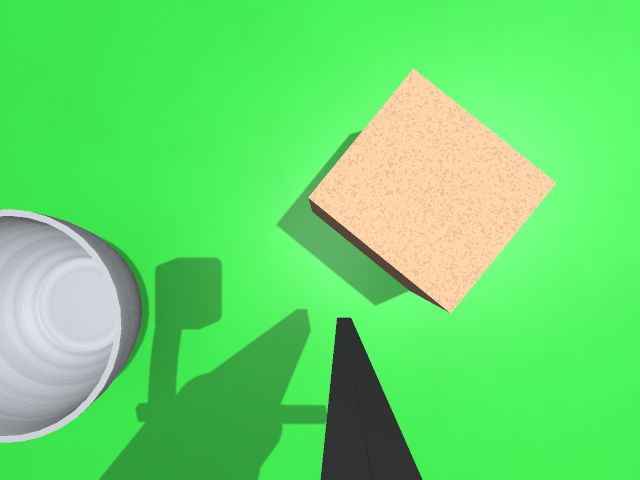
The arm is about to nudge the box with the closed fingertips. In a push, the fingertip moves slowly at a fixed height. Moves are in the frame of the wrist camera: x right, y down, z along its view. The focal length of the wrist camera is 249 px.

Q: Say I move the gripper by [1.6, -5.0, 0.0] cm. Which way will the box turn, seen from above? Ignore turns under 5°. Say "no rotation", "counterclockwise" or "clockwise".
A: clockwise

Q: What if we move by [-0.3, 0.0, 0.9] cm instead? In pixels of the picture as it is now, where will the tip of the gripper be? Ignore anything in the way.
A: [334, 323]

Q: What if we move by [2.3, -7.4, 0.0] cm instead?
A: [394, 162]
